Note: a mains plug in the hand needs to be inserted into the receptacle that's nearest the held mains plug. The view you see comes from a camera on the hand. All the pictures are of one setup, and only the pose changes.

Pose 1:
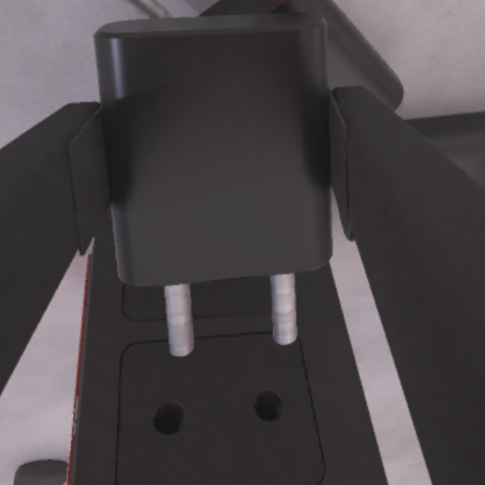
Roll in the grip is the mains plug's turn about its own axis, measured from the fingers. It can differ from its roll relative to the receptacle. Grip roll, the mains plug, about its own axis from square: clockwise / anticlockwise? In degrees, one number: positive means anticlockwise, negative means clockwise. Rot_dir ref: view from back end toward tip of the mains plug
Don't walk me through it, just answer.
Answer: 0
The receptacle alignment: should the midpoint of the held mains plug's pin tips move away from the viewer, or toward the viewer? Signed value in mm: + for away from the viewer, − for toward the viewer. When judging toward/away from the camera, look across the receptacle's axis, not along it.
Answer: -5
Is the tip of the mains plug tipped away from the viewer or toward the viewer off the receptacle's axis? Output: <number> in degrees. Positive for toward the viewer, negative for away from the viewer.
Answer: 19
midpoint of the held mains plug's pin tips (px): (234, 344)
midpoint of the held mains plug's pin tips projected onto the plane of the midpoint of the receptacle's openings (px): (220, 381)

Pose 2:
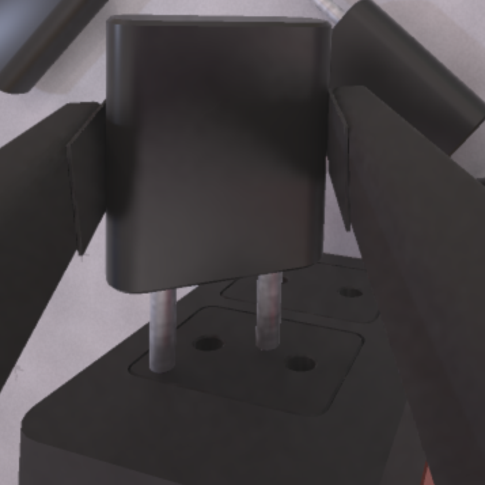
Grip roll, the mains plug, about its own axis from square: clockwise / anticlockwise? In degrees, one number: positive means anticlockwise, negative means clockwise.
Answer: 15
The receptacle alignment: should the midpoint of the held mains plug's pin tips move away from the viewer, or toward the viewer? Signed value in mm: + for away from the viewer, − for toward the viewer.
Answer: 5
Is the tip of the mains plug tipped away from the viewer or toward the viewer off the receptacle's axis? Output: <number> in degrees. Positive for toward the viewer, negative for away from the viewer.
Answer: -6
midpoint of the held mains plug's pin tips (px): (216, 356)
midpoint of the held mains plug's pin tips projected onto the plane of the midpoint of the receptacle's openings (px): (216, 366)
